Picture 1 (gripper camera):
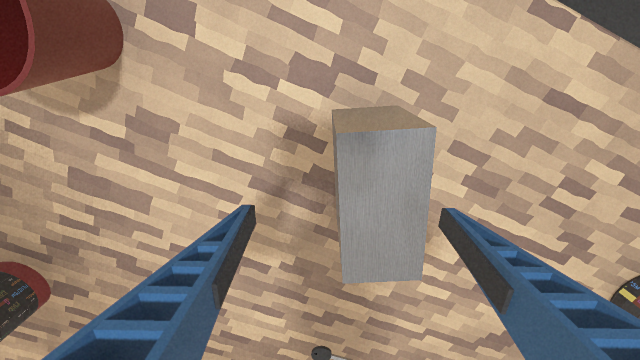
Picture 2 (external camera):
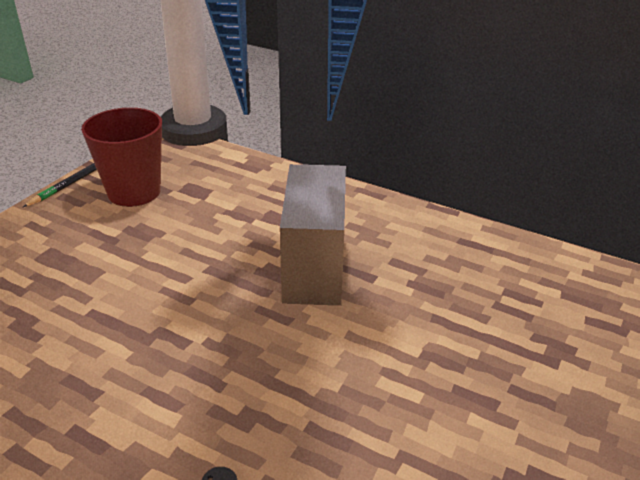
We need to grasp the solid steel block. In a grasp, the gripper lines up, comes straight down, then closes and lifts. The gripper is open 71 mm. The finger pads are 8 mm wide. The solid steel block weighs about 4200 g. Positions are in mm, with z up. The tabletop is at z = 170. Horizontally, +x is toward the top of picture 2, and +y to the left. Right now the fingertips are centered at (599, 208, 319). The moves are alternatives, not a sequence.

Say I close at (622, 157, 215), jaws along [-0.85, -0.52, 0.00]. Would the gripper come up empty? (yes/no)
yes

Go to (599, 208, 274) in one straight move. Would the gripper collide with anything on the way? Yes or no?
No

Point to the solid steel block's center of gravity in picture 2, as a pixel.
(314, 232)

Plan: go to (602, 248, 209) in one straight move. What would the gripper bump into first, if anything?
The solid steel block

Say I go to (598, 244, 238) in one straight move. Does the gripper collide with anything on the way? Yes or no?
Yes

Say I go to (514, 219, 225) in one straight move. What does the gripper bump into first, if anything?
The solid steel block
